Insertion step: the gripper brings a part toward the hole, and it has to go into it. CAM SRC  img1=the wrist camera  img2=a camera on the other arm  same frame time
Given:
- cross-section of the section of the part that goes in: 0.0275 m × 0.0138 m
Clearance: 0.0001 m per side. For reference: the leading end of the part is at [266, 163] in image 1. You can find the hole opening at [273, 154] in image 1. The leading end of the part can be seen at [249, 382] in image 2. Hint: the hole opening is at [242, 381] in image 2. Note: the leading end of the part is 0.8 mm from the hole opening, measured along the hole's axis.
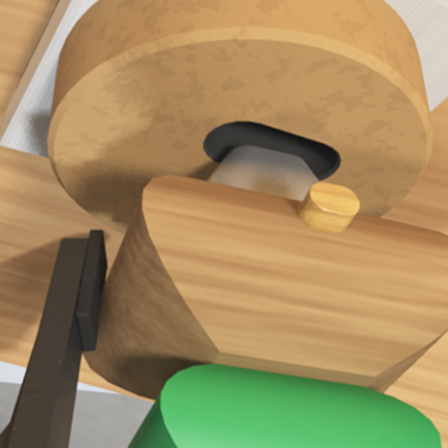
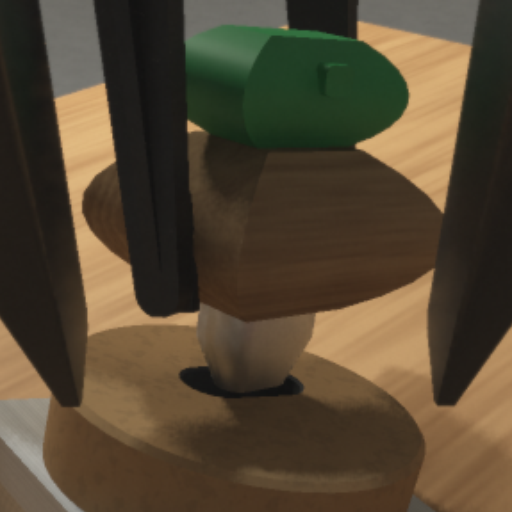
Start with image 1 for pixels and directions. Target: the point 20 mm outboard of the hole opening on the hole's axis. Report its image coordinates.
[277, 242]
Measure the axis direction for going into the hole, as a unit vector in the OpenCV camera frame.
[-0.02, -0.83, 0.56]
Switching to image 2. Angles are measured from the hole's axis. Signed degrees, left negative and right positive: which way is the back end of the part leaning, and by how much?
-6°
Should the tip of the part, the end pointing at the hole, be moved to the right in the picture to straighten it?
No
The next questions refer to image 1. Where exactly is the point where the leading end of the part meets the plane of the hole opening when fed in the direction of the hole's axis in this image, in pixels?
[266, 160]
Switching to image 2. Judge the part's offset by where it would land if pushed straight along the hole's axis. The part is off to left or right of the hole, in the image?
Right
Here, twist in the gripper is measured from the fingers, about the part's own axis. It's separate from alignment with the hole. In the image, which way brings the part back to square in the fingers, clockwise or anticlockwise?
anticlockwise
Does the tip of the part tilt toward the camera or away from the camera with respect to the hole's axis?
Toward
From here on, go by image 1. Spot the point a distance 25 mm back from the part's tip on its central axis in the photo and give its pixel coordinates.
[270, 268]
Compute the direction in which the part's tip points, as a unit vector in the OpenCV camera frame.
[-0.01, -0.76, 0.65]
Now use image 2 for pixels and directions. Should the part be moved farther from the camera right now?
Yes
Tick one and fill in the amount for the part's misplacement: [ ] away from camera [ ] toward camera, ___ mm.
Toward camera, 2.1 mm
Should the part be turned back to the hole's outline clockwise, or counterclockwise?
clockwise
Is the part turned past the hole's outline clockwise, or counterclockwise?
counterclockwise
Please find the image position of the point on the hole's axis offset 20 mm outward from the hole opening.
[264, 290]
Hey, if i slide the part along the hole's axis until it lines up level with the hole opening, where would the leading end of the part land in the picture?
[248, 386]
